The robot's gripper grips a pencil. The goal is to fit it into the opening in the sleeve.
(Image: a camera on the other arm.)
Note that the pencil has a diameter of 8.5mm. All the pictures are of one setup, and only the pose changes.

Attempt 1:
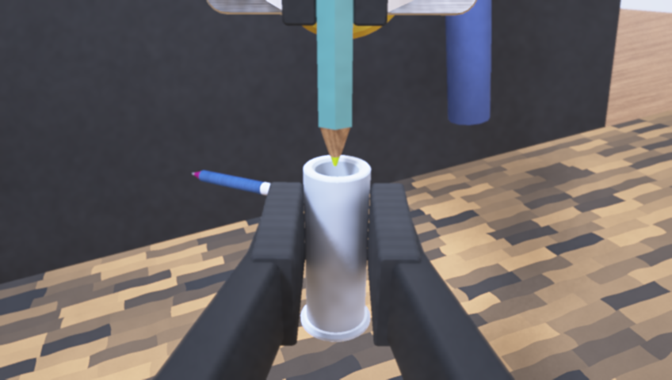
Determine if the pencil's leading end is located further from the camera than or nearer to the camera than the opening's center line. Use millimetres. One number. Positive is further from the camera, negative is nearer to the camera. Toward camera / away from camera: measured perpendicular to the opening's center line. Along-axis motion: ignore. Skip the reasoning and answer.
0

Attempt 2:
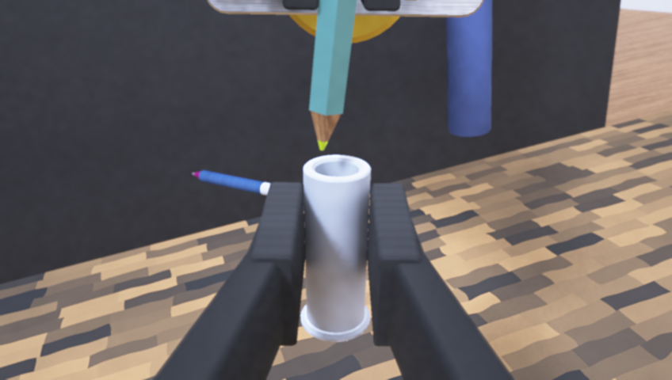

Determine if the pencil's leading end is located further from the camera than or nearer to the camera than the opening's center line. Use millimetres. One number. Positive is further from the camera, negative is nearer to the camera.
0
